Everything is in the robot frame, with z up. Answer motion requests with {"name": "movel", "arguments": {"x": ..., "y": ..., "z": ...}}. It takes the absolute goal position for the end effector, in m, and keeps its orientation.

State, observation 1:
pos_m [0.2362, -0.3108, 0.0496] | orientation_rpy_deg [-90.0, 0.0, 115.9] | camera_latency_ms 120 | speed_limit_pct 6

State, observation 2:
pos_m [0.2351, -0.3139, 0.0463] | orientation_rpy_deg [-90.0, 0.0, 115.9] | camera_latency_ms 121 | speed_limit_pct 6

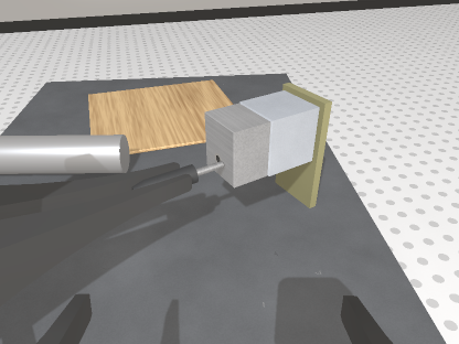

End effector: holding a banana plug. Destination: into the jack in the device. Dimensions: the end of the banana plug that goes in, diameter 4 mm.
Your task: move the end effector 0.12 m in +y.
{"name": "movel", "arguments": {"x": 0.2351, "y": -0.1939, "z": 0.0463}}
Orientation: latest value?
[-90.0, 0.0, 115.9]
